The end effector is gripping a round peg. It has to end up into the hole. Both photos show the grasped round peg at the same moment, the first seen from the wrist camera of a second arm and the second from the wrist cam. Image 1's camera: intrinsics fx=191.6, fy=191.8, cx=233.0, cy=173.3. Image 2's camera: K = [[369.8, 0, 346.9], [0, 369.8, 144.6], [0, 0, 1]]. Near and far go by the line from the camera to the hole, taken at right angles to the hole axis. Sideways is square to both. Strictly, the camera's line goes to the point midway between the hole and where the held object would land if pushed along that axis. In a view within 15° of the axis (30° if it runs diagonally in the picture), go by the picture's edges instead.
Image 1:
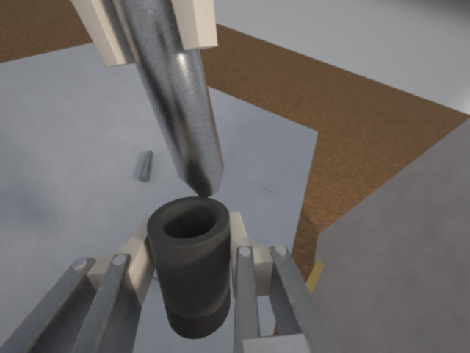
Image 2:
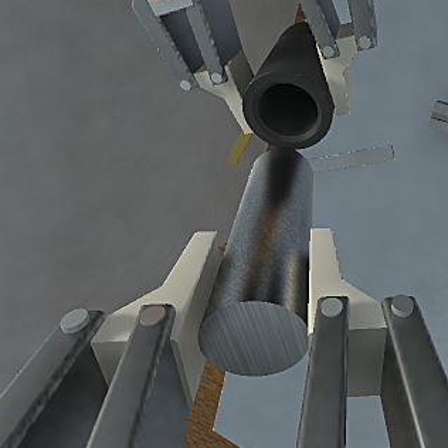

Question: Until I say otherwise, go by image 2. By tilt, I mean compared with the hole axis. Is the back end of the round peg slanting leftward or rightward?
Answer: It slants rightward.
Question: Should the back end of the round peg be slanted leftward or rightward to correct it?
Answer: It should be slanted leftward.
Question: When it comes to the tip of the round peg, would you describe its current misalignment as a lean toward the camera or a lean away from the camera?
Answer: Away
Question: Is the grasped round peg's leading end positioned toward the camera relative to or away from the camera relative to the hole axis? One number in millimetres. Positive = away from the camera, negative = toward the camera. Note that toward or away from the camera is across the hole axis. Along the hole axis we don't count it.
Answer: 22
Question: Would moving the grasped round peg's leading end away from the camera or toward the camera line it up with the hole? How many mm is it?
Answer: toward, 22 mm
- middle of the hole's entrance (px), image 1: (189, 216)
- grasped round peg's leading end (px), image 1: (208, 189)
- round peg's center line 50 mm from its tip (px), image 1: (182, 103)
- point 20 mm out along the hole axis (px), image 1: (185, 180)
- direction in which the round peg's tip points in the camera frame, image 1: [0.17, 0.83, 0.53]
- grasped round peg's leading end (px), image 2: (285, 158)
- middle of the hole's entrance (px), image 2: (287, 113)
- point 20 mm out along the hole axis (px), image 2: (276, 139)
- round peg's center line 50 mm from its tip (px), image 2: (274, 226)
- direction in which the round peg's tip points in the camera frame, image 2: [-0.07, -0.43, 0.90]
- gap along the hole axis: 3 mm
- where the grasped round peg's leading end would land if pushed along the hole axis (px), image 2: (286, 155)
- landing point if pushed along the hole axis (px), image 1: (208, 193)
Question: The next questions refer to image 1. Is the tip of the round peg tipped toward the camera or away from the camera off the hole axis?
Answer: away
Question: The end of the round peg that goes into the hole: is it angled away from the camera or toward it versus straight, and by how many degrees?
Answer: Away from the camera, 6°
